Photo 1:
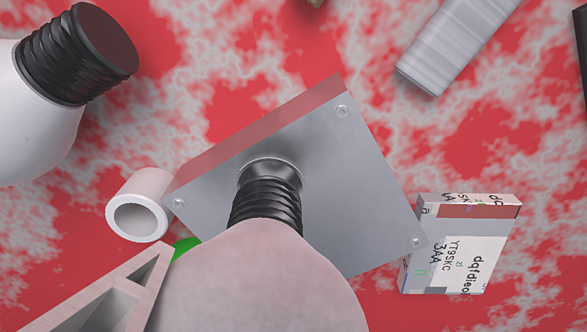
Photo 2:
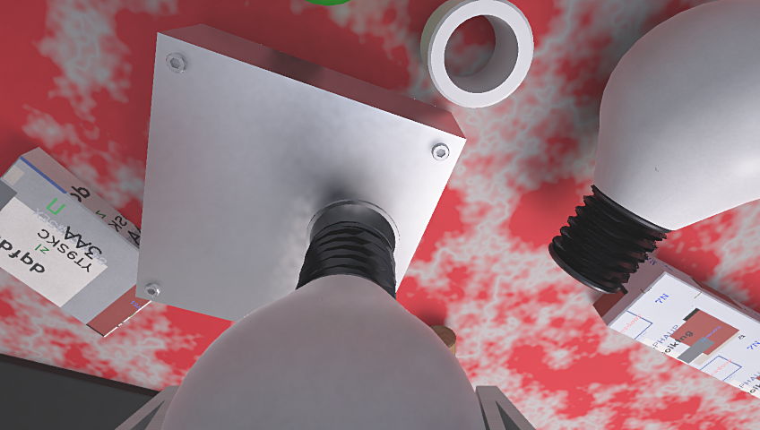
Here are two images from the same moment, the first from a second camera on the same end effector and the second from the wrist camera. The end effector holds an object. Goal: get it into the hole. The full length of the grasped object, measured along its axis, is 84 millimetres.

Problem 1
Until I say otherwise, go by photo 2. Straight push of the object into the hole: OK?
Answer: Yes. It's lined up and straight, so slide it straight in.
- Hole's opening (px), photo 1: (269,190)
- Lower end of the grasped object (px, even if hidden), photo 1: (268,202)
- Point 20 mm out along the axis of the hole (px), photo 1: (266,221)
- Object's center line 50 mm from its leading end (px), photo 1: (254,321)
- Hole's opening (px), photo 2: (352,242)
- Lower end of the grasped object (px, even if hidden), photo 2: (350,257)
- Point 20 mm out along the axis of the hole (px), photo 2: (347,282)
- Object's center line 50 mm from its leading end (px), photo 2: (333,408)
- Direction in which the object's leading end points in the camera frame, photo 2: [0.00, -0.47, 0.88]
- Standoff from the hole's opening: 8.3 mm
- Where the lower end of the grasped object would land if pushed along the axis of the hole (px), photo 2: (352,242)
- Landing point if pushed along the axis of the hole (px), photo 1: (269,190)
